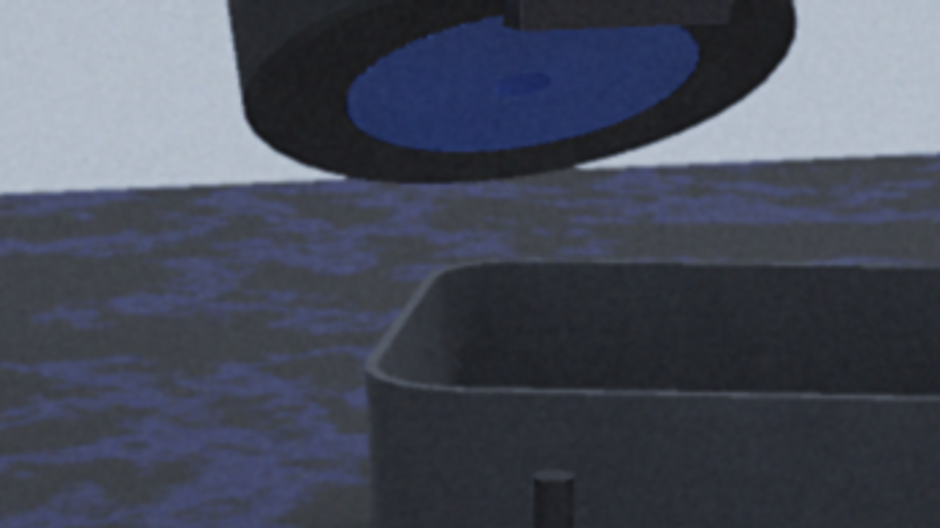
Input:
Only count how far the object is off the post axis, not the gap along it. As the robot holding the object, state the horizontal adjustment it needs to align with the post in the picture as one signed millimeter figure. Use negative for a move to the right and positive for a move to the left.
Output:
-2.9 mm
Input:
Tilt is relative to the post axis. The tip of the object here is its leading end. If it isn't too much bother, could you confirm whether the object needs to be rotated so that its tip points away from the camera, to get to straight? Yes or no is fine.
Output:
Yes
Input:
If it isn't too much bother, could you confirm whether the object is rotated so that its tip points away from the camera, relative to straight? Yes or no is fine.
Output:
No
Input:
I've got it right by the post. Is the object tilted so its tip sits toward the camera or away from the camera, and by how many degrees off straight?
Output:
Tip toward the camera, 28°
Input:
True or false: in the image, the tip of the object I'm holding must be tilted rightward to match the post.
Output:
False
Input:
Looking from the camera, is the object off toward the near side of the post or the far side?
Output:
Near side
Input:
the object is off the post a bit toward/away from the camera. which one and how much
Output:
toward, 2.4 mm
